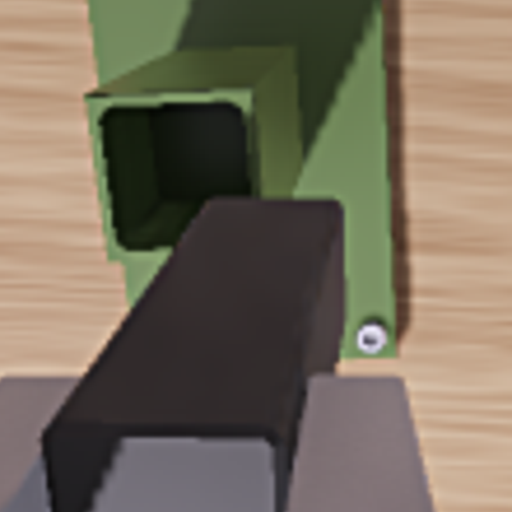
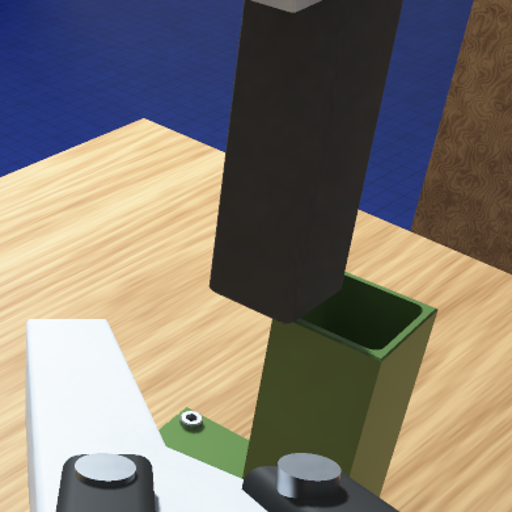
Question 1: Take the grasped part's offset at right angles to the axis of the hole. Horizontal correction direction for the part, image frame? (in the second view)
right

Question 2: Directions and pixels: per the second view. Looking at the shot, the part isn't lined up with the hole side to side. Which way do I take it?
Right

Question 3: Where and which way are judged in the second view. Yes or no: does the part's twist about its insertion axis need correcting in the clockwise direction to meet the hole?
No

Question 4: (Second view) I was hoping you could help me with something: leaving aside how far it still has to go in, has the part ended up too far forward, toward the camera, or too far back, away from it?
forward

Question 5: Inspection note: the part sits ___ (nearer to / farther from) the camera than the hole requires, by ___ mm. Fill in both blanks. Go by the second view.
Nearer to, 8 mm

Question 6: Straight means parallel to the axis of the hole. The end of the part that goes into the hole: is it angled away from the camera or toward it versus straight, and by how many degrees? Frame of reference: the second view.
Toward the camera, 2°

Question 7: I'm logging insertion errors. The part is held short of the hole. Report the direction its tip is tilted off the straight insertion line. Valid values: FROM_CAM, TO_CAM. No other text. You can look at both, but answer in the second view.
TO_CAM
